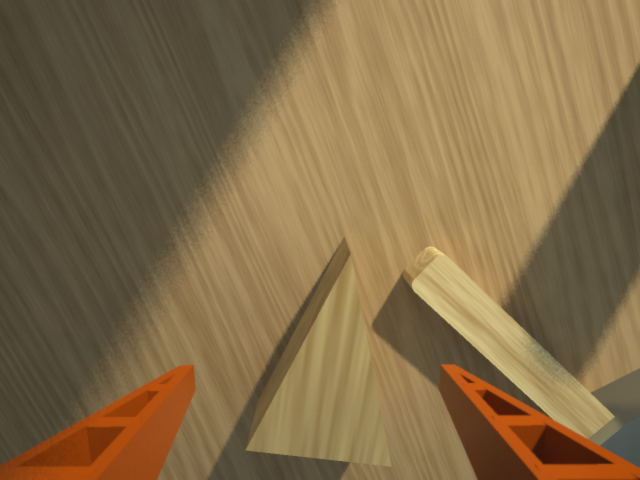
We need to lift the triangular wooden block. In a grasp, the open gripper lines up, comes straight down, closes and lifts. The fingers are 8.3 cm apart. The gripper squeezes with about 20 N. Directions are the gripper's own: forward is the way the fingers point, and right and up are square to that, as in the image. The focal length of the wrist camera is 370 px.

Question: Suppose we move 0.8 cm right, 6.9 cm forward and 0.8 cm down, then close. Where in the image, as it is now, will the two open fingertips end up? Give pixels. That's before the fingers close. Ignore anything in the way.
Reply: (254, 318) and (411, 318)

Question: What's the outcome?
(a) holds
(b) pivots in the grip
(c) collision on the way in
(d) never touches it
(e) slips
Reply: a

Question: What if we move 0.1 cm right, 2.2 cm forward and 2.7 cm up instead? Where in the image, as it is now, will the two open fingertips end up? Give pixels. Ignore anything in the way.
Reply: (210, 280) and (427, 280)

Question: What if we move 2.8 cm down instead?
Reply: (199, 450) and (434, 449)
